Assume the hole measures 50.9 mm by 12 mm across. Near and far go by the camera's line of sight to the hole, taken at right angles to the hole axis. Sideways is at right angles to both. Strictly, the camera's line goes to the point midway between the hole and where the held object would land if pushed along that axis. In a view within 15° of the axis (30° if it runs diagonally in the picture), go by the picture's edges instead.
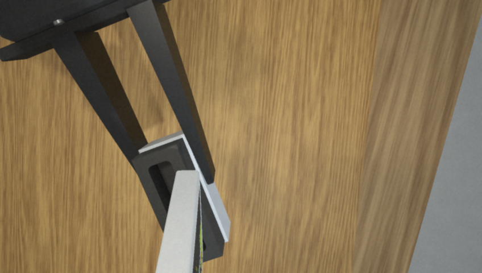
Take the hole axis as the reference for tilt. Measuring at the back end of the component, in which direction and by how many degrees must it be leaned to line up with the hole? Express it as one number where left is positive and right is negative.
+11°

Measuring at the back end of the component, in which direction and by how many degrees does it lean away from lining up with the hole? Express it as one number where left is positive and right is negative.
-11°

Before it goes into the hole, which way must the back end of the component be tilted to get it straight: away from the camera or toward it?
The back end must be tilted 11° toward the camera.

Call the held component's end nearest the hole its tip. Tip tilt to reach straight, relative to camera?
11° away from the camera.

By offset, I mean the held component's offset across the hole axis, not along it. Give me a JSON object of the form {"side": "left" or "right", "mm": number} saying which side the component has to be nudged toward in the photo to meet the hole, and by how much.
{"side": "left", "mm": 6.6}

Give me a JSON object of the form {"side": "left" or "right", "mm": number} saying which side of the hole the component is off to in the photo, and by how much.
{"side": "right", "mm": 6.6}

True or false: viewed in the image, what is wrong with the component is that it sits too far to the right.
True

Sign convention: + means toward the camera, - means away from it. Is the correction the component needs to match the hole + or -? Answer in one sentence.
The correction is -.

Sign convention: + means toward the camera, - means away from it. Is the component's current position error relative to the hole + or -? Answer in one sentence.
The error is +.

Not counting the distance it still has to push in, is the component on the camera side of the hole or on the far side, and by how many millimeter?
On the camera side, 5.5 mm.

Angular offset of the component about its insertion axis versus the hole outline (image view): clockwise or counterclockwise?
clockwise
